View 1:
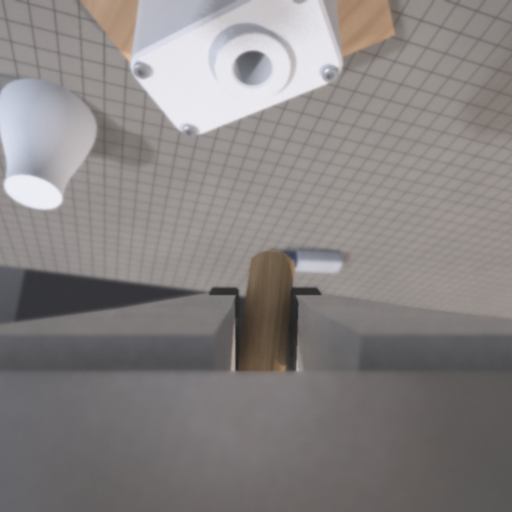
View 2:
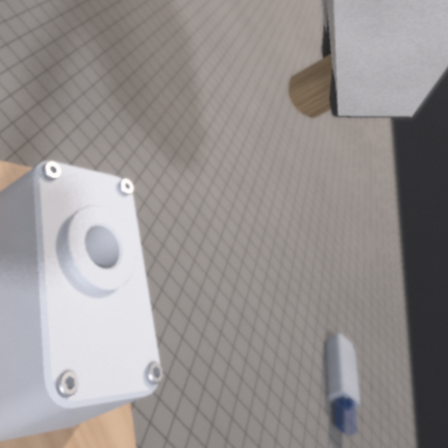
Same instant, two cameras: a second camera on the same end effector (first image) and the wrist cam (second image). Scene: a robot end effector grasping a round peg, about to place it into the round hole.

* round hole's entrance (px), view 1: [252, 70]
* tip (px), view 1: [273, 258]
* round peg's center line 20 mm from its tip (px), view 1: [266, 319]
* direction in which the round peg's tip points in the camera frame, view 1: [0.11, -0.92, 0.38]
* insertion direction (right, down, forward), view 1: [0.00, -0.93, 0.36]
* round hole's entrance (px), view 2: [104, 245]
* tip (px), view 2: [298, 99]
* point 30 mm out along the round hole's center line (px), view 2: [170, 207]
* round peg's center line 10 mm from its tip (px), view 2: [328, 83]
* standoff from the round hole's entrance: 83.4 mm
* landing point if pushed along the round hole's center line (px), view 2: [96, 223]
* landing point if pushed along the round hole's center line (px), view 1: [269, 57]
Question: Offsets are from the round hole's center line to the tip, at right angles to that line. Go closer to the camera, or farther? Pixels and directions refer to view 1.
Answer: Farther.
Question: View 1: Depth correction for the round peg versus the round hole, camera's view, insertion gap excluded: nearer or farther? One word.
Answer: farther
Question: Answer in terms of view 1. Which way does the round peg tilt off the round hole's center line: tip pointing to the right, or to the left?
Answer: right
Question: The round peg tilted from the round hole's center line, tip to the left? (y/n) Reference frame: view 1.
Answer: no
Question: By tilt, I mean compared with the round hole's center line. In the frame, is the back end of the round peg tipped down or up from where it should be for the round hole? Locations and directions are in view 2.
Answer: down
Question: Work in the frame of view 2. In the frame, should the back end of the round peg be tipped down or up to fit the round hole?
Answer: up
